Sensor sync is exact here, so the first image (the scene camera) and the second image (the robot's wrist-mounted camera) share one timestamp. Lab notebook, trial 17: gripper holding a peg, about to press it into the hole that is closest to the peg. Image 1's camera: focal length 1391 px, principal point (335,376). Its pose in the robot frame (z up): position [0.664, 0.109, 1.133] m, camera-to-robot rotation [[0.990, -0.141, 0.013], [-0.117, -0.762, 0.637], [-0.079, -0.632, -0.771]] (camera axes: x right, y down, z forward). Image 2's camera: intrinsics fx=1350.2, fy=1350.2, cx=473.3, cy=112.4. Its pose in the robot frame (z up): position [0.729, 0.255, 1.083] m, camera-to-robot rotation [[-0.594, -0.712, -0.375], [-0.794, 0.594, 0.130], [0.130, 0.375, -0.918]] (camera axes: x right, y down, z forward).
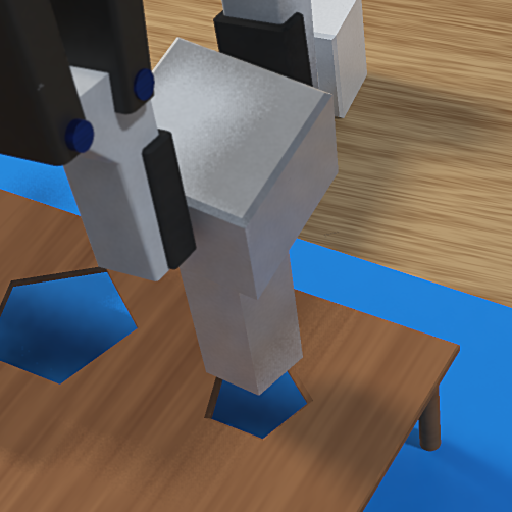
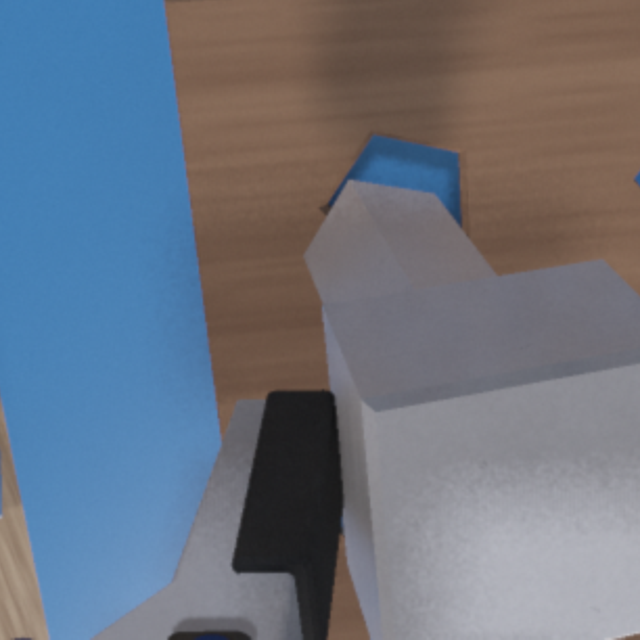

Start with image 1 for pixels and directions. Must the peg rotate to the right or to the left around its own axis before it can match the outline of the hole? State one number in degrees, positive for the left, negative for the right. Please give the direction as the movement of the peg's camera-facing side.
0.0
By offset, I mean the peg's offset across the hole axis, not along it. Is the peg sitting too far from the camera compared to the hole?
Yes
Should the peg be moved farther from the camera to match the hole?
No
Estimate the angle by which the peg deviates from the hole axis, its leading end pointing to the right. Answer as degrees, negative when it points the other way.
0.0
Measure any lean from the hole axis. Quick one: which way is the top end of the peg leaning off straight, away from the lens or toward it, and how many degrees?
Toward the lens, 10.4°
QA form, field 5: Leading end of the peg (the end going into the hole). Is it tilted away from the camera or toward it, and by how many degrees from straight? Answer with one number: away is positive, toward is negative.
10.4°
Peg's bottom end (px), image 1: (252,352)
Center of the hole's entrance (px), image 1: (256,395)
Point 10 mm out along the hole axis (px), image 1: (251,365)
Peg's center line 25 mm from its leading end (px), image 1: (240,288)
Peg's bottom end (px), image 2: (377,243)
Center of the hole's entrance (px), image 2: (401,200)
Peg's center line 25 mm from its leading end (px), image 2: (416,311)
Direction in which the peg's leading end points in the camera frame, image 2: [-0.26, -0.25, 0.93]
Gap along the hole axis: 8.6 mm
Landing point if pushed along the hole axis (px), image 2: (373,216)
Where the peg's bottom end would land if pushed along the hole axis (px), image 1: (257,377)
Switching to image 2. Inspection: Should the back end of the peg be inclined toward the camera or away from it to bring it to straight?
The back end should be inclined 5.8° away from the camera.
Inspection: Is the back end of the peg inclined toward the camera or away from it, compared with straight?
The back end is inclined 5.8° toward the camera.
